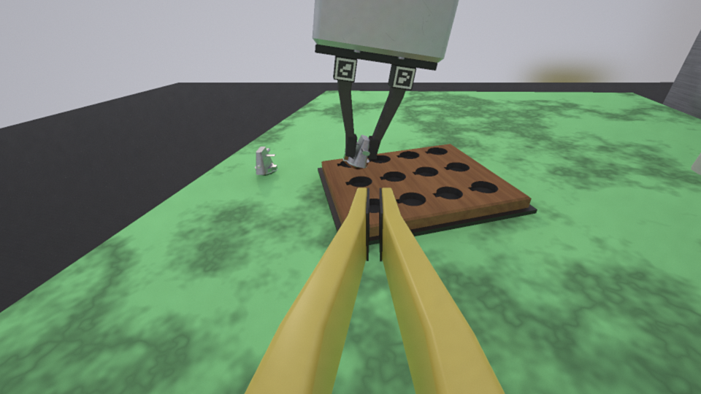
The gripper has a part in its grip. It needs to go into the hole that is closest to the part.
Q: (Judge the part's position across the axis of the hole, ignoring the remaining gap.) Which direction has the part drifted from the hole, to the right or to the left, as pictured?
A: It has drifted to the left.
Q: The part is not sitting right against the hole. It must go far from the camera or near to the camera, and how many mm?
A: Near to the camera, by 6.4 mm.
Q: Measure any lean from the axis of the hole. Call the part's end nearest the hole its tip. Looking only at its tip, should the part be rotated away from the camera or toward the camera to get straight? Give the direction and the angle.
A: Away from the camera, 6°
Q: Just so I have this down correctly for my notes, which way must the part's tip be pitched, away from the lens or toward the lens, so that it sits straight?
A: Away
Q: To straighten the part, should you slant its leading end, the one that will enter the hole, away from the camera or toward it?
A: away
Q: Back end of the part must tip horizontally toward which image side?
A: Left
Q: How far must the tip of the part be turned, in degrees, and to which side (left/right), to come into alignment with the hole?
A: 20 degrees, right
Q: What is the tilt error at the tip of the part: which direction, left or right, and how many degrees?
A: Left, 20°
